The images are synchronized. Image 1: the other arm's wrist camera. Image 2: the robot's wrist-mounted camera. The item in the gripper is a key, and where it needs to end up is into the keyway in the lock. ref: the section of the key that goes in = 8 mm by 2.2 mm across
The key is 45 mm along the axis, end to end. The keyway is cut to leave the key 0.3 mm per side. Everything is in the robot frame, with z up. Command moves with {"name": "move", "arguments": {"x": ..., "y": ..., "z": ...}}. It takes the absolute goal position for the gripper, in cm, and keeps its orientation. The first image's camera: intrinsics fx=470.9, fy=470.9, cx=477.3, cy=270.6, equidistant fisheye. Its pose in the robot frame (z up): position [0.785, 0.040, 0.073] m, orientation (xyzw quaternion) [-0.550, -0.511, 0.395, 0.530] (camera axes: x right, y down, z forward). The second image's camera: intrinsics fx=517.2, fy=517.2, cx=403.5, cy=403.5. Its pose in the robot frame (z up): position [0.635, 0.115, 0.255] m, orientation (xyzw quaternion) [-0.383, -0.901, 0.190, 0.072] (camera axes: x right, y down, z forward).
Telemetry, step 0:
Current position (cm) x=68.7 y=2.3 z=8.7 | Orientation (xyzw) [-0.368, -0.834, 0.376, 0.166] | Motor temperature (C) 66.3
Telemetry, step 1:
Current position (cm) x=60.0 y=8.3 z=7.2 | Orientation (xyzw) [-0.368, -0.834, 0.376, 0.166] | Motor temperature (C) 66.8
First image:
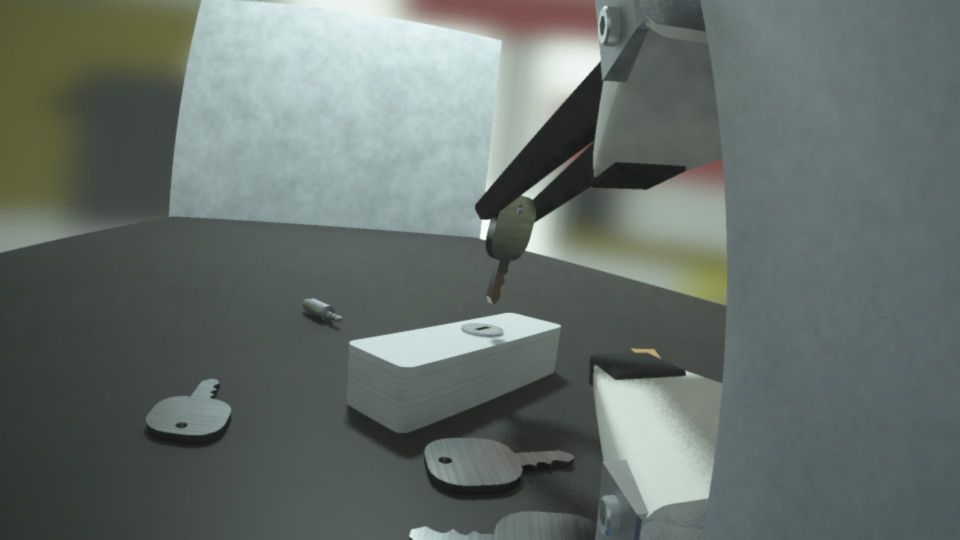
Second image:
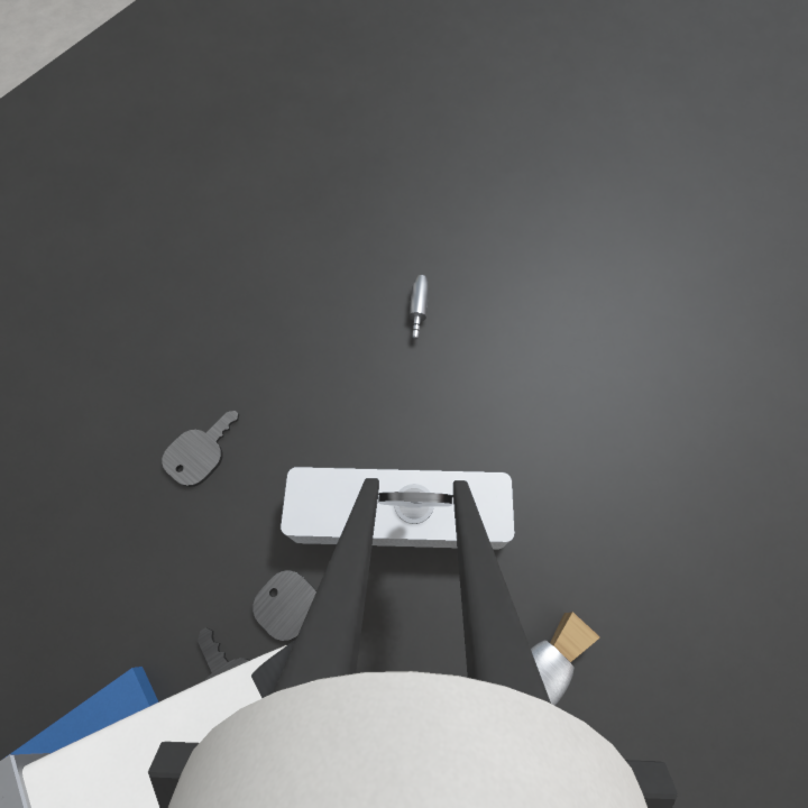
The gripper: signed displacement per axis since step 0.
x=-8.7 y=6.0 z=-1.5
